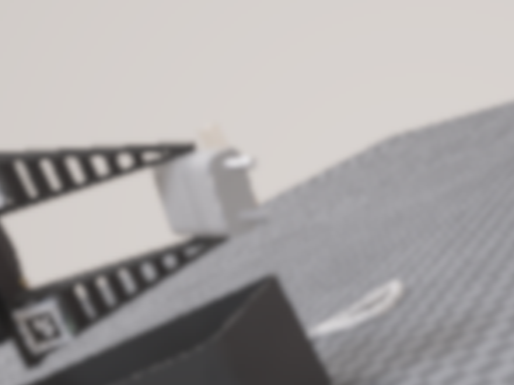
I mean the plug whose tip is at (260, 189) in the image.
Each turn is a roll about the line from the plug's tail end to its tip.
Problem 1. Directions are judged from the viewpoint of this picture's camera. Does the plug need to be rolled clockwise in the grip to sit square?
no
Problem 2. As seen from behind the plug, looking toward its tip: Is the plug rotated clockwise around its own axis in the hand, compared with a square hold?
no
